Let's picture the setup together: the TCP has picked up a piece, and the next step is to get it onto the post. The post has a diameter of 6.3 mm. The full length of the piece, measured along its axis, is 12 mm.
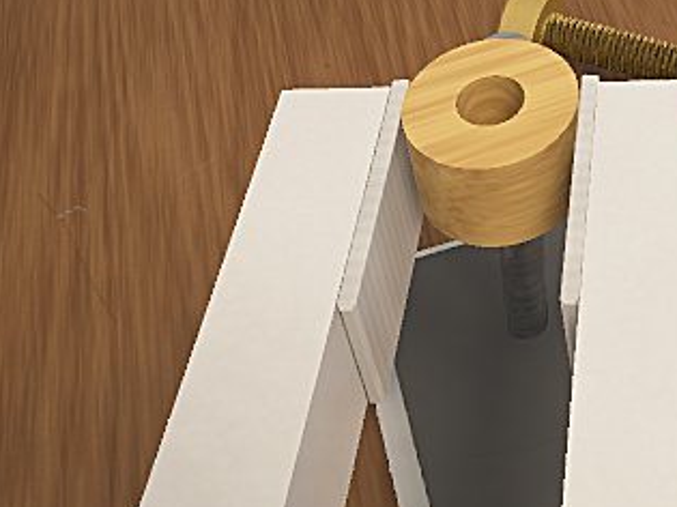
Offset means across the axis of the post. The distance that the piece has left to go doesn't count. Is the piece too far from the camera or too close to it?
Too close to the camera, by 26.0 mm.

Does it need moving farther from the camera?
Yes.

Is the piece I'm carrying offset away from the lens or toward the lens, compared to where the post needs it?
It's offset toward the lens.

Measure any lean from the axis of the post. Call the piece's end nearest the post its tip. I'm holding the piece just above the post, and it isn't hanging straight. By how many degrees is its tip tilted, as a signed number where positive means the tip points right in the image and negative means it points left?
3°
